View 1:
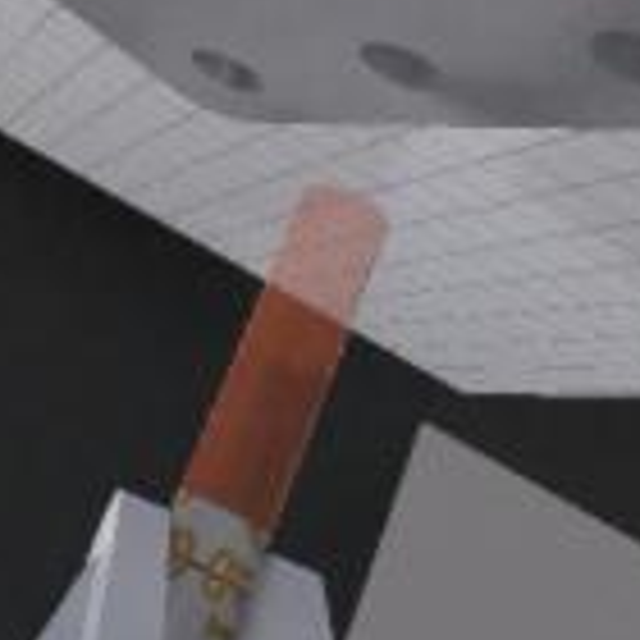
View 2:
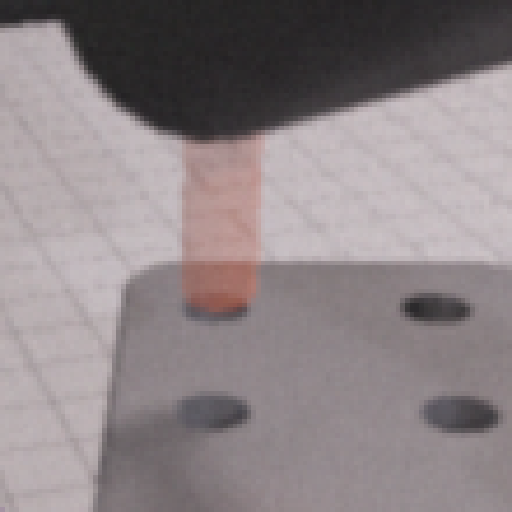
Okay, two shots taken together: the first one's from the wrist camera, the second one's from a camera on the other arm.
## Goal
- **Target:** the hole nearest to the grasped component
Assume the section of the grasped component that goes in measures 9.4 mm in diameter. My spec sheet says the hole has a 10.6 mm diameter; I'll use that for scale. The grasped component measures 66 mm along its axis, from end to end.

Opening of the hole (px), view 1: (402, 67)
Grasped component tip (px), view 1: (348, 204)
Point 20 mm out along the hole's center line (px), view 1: (336, 231)
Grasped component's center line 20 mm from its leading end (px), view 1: (275, 387)
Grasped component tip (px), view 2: (218, 296)
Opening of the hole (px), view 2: (210, 411)
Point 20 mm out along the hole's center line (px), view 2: (212, 272)
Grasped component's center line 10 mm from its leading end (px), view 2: (220, 222)
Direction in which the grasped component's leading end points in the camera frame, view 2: [0.02, 0.83, 0.56]
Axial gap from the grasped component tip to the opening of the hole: 17.2 mm
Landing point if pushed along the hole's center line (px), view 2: (216, 415)
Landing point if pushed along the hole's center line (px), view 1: (405, 63)
